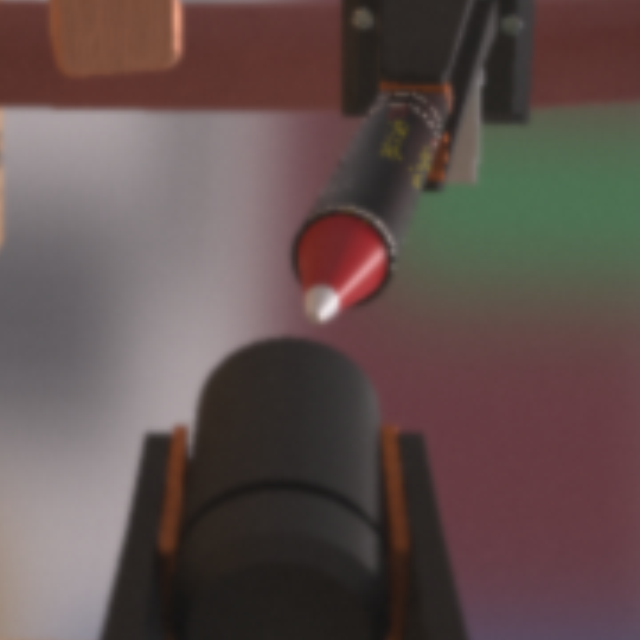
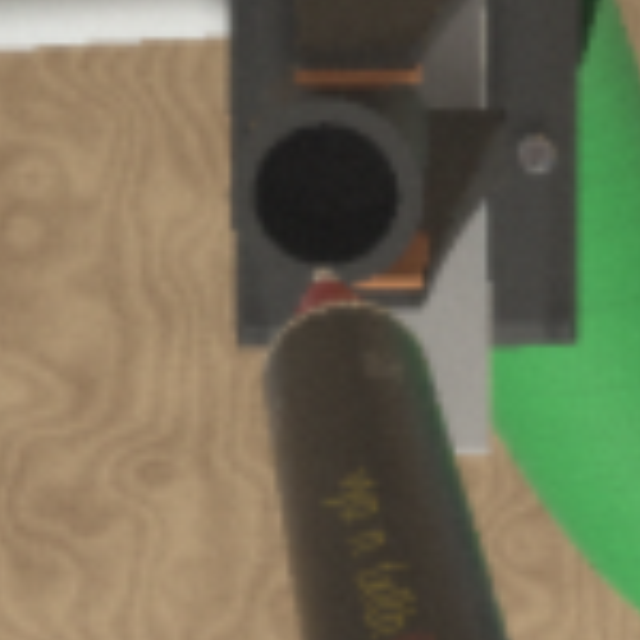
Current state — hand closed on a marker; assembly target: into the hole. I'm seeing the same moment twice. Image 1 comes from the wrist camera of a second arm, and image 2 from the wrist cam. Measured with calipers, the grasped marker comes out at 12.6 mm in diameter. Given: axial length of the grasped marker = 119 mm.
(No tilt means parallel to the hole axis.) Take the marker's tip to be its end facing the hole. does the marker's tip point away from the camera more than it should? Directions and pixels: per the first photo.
no
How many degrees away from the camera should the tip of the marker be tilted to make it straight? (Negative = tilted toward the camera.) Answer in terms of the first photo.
7.5°
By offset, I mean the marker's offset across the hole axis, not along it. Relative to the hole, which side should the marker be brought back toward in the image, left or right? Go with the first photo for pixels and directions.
Left
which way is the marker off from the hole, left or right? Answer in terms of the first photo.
right
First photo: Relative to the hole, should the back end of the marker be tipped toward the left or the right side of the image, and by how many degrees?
Toward the left side, 9.0 degrees
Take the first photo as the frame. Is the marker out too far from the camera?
Yes
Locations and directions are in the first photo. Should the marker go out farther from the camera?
No
